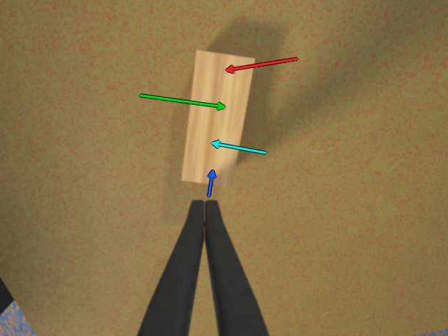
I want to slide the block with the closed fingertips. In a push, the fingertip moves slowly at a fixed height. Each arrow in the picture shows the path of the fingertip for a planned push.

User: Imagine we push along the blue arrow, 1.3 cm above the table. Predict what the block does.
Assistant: It slides along with almost no turn.
